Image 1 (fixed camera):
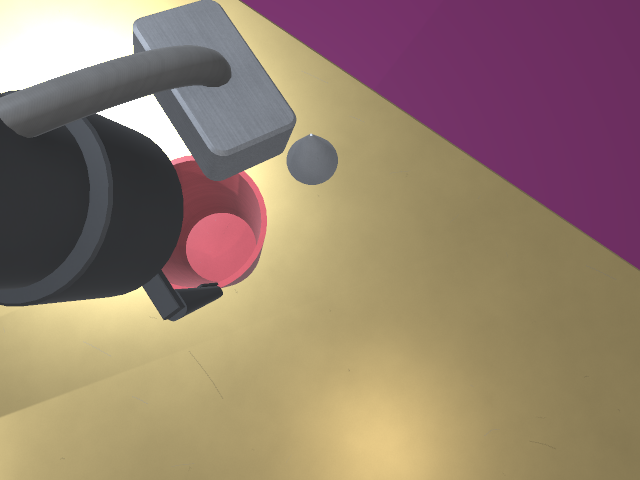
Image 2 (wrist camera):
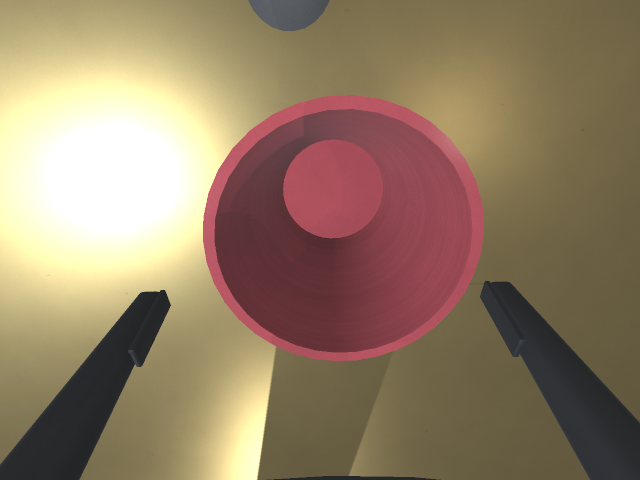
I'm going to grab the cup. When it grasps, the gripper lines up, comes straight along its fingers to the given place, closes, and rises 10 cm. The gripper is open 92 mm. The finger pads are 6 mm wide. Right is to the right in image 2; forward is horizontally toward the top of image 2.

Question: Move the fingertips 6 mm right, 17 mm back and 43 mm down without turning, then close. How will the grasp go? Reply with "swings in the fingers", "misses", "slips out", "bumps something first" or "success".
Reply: slips out
